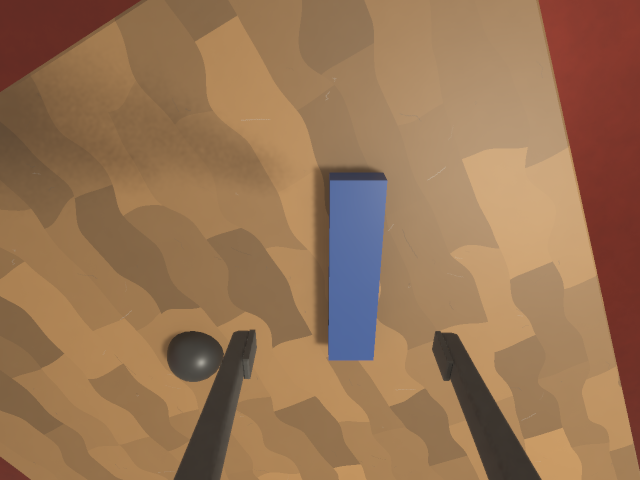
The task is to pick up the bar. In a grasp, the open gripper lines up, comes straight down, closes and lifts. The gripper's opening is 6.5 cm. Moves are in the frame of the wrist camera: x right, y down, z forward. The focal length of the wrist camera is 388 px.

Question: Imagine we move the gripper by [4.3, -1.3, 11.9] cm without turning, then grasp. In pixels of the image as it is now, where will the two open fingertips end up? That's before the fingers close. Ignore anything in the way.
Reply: [348, 273] and [445, 274]

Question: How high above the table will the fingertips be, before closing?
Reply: 1.1 cm

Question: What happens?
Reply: A finger hits the bar on the way in.

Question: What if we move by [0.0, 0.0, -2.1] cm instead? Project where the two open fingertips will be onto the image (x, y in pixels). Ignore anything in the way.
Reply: [245, 354] and [452, 356]

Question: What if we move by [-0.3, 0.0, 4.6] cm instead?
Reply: [266, 314] and [399, 315]
